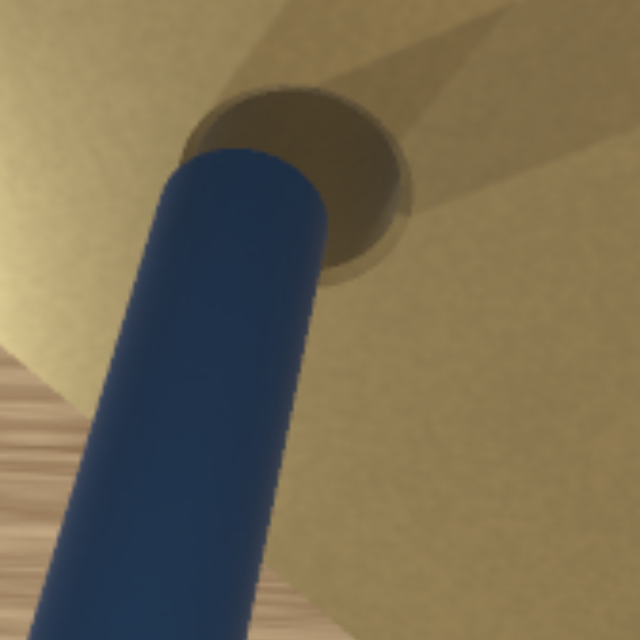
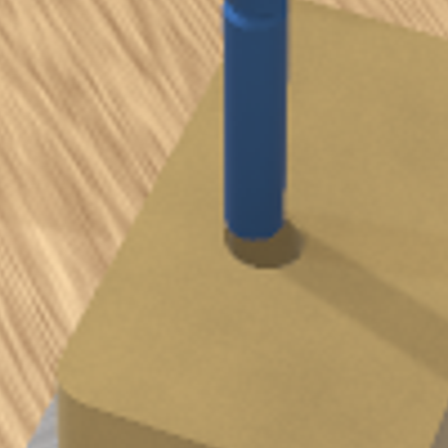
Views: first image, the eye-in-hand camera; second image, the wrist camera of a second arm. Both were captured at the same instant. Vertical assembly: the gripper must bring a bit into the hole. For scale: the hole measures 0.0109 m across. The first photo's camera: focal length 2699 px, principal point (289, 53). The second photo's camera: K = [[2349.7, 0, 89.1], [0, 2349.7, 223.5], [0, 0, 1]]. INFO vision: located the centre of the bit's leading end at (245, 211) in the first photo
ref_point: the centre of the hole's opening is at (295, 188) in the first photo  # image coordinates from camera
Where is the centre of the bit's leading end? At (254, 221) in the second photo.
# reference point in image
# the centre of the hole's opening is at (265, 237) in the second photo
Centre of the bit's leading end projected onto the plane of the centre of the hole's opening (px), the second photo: (254, 227)
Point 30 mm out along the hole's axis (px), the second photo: (277, 93)
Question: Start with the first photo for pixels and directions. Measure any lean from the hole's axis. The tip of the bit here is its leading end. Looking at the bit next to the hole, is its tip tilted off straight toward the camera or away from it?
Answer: Its tip is tilted off toward the camera.
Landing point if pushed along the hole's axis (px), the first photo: (248, 198)
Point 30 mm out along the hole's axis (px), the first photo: (210, 552)
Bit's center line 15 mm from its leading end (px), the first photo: (200, 390)
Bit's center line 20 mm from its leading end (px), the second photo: (255, 128)
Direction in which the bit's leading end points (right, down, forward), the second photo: [0.05, 0.65, 0.76]
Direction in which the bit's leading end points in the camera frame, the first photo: [0.12, -0.51, 0.85]
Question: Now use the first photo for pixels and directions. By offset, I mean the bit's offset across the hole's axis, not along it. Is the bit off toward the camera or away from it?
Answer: away
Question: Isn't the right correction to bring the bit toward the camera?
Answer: Yes
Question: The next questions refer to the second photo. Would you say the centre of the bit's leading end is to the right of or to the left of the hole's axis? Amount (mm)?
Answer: 1.8 mm left
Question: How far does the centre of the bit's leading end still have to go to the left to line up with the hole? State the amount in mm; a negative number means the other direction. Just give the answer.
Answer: -1.8
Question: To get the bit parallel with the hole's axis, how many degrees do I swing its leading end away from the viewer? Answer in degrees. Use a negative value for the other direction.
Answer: -1
